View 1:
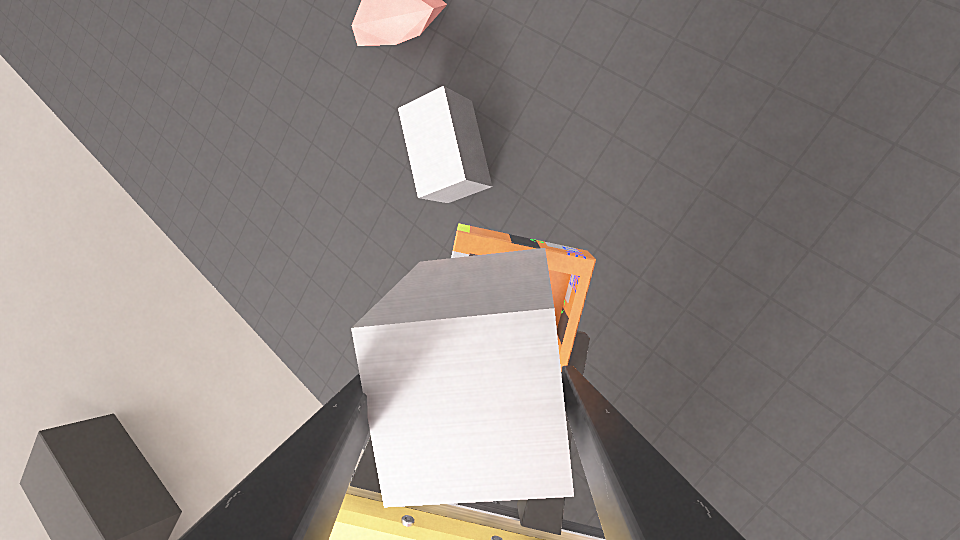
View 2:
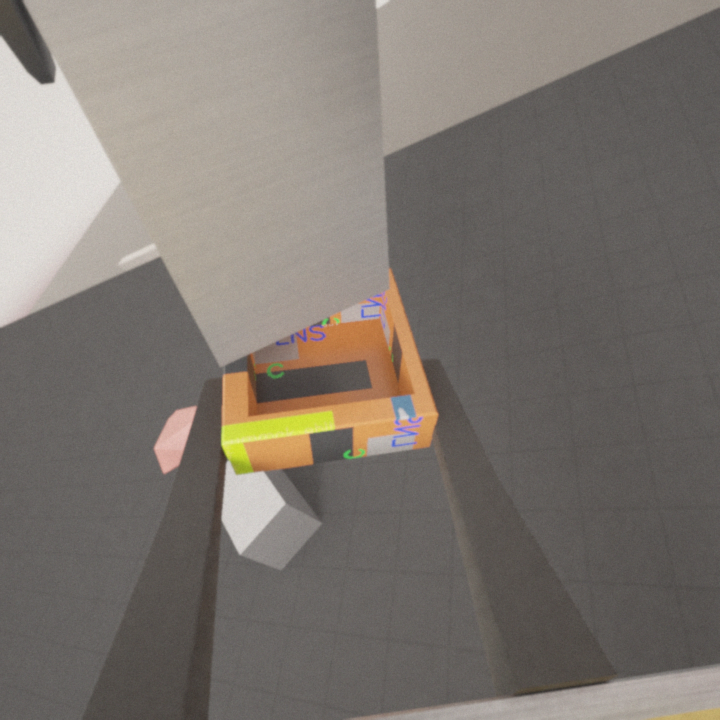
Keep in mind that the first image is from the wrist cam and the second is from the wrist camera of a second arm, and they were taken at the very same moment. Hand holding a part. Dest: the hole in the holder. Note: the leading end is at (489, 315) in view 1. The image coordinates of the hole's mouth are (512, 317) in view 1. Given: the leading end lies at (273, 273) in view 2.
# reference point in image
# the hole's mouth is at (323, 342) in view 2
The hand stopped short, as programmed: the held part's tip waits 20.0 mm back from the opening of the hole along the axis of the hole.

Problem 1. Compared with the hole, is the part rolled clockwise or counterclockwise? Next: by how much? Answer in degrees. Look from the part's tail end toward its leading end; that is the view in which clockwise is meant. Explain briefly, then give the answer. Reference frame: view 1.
Across its leading end, its midline runs from (429, 321) to (551, 309)
Matched to the hole, that would run from (429, 301) to (550, 329)
So it's rolled about 20° counterclockwise
Answer: 20 deg counterclockwise

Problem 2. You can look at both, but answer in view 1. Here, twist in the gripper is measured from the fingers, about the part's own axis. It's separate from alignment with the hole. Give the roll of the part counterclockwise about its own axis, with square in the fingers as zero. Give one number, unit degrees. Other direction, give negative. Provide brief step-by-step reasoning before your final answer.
Across its leading end, its midline runs from (429, 321) to (551, 309)
Square in the fingers, that would run from (428, 312) to (551, 318)
So it's rolled about 9° counterclockwise
Answer: 9

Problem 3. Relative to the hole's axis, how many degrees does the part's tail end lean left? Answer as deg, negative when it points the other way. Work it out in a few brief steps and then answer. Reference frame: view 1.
Leading end at (489, 315)
50 mm back along its center line: (472, 380)
If it were straight, that would be at (494, 384)
The difference has a component of 20.5 px left
At about 4.45 px/mm, that's 20.5 / 4.45 = 4.6 mm
Its tail end leans asin(4.6 / 50) = 5° that way, so its leading end points right
Answer: 5

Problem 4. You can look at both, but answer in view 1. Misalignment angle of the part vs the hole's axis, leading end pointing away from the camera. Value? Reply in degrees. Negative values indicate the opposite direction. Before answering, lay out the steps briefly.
If it were straight, the part would be seen about 18° from end-on
It's seen about 17° from end-on
Its tail end leans 18 - 17 = 1° toward the camera, so its leading end points away from the camera
Answer: 1

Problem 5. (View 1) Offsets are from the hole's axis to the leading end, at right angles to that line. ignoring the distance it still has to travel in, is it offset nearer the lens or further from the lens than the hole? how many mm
nearer the lens, 8.5 mm

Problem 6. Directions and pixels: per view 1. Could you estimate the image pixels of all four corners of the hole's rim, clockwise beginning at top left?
(469, 253), (580, 276), (553, 378), (447, 357)

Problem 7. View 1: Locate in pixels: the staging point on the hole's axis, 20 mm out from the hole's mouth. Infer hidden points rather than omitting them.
(516, 337)

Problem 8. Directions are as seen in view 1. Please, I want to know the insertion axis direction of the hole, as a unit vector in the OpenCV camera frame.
[0.00, -0.23, 0.97]

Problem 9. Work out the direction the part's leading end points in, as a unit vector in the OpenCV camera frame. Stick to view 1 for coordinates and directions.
[0.09, -0.21, 0.97]

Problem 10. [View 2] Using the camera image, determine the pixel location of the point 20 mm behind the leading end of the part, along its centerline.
(249, 196)

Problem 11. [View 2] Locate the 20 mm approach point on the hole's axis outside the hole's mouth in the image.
(318, 284)

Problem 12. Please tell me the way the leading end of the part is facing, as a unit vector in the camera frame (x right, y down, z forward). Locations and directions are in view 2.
[0.08, 0.61, 0.79]

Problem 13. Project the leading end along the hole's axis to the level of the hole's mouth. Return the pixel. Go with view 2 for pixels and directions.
(283, 331)

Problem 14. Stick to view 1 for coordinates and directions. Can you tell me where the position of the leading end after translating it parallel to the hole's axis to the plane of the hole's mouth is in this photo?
(488, 297)
